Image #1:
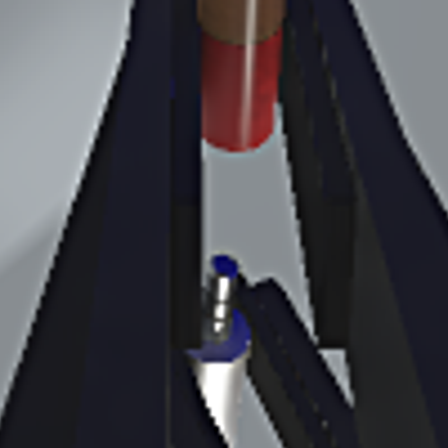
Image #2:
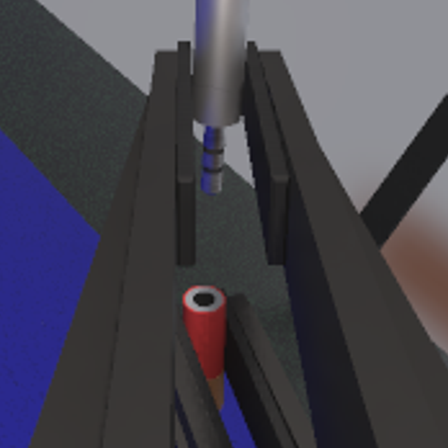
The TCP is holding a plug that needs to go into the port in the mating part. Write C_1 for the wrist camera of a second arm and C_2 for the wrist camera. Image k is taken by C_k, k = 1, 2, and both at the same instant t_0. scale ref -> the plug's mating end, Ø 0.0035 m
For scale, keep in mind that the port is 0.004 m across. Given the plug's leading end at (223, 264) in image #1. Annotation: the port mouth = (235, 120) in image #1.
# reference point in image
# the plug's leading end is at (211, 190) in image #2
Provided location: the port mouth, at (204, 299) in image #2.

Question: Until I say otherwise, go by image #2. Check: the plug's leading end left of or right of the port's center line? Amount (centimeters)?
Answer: 0.1 cm right

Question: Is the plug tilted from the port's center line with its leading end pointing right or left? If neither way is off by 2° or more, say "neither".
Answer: Left

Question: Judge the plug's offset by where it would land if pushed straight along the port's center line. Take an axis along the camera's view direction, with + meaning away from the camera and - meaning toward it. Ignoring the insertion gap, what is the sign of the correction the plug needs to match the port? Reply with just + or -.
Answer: +

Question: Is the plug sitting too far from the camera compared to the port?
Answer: No
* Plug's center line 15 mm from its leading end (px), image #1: (214, 337)
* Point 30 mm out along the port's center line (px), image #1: (227, 288)
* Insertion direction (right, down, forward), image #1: [0.00, -0.70, -0.71]
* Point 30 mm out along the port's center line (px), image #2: (205, 152)
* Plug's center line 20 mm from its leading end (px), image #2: (217, 81)
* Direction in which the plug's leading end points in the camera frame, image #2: [-0.04, 0.94, 0.35]
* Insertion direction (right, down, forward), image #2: [0.00, 0.94, 0.35]
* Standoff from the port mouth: 2.3 cm
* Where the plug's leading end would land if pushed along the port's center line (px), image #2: (210, 302)
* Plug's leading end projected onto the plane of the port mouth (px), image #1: (229, 131)

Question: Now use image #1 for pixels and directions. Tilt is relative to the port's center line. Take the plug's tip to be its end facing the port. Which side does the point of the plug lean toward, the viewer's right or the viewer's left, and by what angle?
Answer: The viewer's right, 2°

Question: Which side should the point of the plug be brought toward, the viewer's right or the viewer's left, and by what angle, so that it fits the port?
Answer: The viewer's left, 2°
